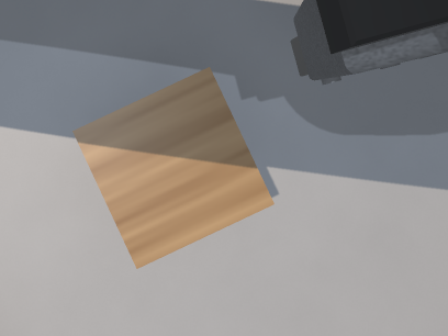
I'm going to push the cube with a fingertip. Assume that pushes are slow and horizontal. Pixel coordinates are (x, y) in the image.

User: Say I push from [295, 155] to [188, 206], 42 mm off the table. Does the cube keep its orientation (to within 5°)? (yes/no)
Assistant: no
